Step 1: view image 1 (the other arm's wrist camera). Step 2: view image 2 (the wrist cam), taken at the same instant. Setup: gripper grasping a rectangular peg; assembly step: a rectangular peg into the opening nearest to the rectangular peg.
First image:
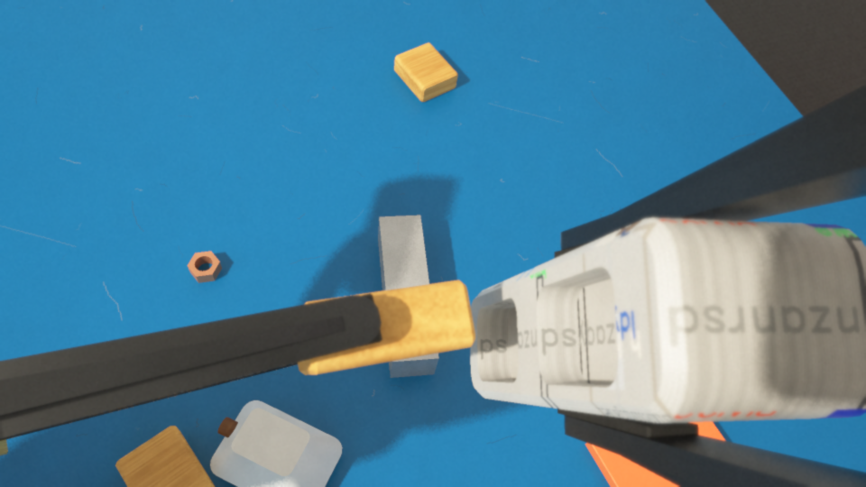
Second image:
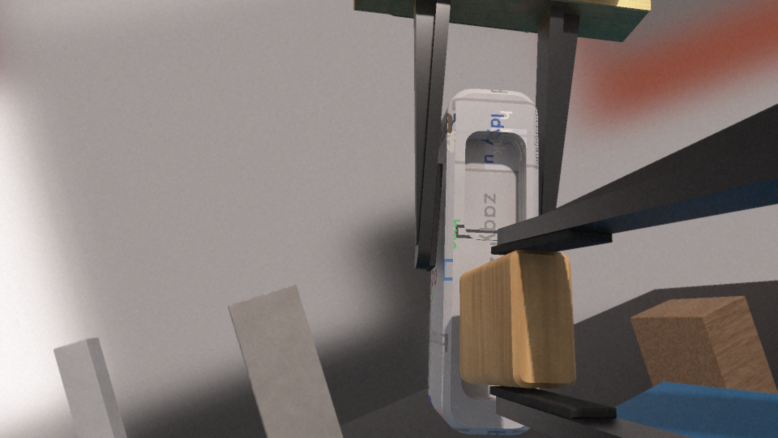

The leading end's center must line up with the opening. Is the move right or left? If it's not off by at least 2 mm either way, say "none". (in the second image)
right

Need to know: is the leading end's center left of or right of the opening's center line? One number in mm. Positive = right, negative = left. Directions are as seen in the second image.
-5.9

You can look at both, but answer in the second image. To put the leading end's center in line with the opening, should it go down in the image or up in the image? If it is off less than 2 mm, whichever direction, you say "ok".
down

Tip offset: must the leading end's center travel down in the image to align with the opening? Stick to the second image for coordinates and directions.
yes

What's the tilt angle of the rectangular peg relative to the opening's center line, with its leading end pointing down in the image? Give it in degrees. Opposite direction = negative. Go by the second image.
5

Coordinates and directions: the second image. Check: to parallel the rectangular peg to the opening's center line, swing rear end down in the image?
yes

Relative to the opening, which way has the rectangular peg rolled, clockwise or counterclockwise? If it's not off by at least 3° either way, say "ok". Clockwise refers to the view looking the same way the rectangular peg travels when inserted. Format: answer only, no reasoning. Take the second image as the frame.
ok
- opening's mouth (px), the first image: (495, 342)
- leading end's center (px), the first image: (451, 317)
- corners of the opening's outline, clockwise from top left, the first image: (476, 309), (516, 295), (519, 383), (478, 381)
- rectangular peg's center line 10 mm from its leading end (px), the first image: (414, 323)
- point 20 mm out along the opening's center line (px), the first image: (420, 342)
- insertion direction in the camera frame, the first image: [0.98, 0.03, 0.20]
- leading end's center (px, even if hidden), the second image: (484, 327)
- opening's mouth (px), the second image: (494, 340)
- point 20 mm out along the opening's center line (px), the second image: (511, 343)
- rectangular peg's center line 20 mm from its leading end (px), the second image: (512, 322)
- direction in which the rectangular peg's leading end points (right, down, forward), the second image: [-0.23, 0.23, 0.95]
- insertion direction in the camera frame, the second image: [-0.06, 0.16, 0.99]
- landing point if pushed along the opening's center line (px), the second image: (475, 326)
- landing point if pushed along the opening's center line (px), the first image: (499, 317)
